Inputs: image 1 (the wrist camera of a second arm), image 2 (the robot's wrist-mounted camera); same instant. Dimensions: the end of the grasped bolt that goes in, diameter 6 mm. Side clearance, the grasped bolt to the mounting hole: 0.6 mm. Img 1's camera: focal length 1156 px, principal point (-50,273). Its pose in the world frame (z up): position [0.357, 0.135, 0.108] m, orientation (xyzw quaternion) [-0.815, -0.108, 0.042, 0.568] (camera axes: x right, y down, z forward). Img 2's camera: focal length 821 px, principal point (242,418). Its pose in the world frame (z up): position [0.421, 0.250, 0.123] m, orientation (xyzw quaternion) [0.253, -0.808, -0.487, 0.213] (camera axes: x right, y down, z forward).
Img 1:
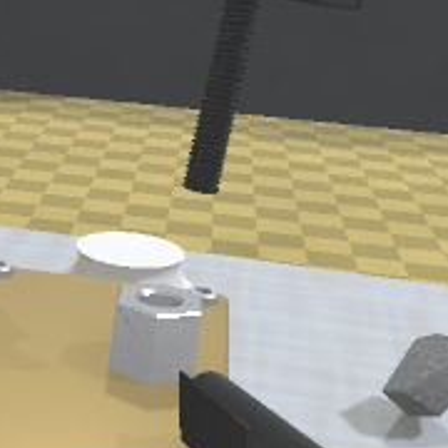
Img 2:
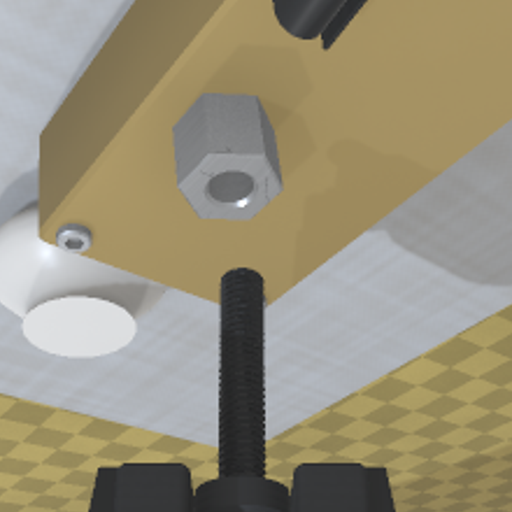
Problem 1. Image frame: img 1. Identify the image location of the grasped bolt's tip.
(199,189)
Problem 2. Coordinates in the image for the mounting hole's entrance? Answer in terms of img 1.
(159,298)
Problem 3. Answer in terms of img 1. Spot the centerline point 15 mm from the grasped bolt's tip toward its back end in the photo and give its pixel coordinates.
(220,97)
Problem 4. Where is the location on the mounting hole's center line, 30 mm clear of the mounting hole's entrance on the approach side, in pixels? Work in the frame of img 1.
(181,126)
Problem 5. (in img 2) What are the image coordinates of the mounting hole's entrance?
(231,190)
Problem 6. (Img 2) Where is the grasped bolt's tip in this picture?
(242,279)
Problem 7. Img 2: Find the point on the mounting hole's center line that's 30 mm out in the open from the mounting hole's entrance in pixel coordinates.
(251,359)
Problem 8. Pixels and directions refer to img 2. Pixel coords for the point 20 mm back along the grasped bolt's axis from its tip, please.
(242,411)
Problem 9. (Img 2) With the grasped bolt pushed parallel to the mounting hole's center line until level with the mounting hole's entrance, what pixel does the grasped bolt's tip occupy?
(228,161)
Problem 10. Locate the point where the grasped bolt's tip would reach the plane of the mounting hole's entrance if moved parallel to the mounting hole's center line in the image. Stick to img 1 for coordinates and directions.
(183,311)
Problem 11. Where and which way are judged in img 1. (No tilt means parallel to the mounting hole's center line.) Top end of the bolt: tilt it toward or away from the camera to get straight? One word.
toward
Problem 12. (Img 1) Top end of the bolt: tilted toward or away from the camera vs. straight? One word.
away
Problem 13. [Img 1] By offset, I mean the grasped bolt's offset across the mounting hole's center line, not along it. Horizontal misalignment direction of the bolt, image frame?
right
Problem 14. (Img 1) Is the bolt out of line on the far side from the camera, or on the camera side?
On the camera side, 4.6 mm.
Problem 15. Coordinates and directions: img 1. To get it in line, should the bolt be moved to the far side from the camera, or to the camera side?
To the far side from the camera, 4.6 mm.
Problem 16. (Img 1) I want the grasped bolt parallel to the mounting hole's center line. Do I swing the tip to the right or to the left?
Right
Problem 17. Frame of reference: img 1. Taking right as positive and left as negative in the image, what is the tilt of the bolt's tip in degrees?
-5°
